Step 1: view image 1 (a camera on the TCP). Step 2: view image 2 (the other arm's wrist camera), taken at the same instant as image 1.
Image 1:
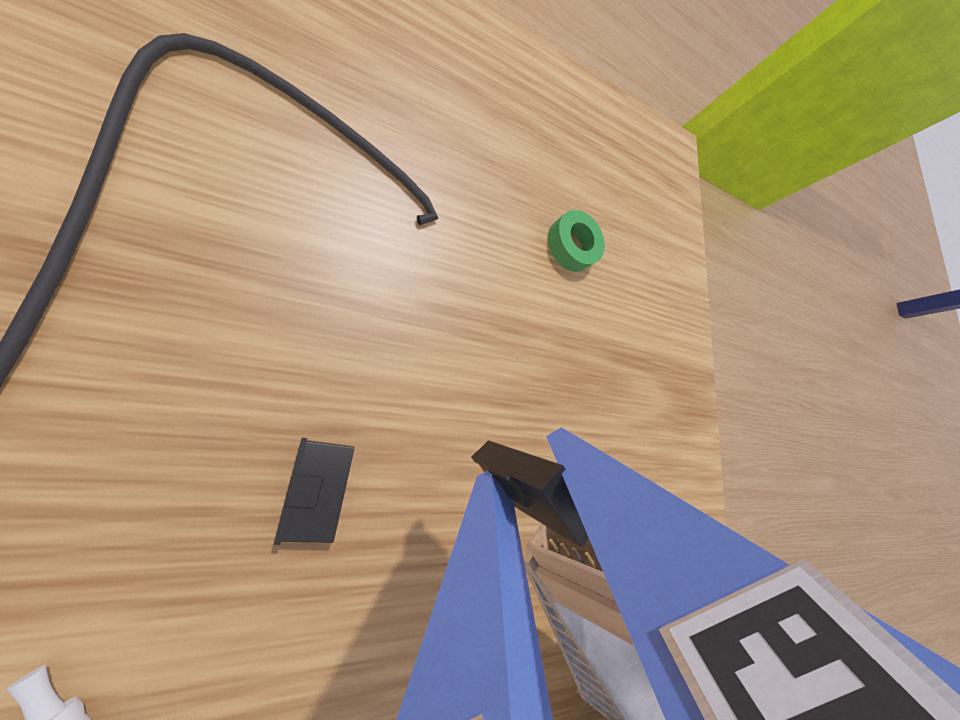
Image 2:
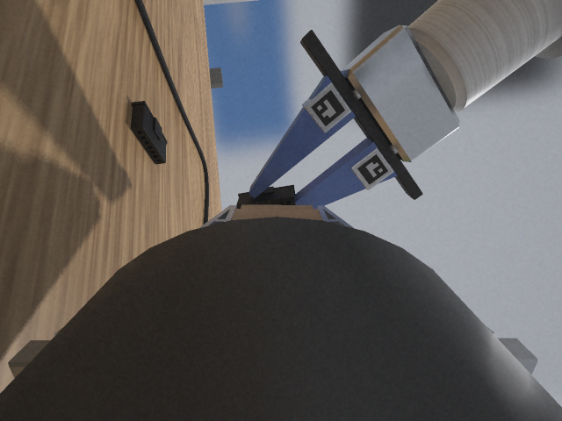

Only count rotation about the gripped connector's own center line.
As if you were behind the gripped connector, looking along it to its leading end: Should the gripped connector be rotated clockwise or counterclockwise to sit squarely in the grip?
clockwise
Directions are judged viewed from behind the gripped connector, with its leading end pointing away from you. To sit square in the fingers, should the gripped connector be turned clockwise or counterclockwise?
clockwise
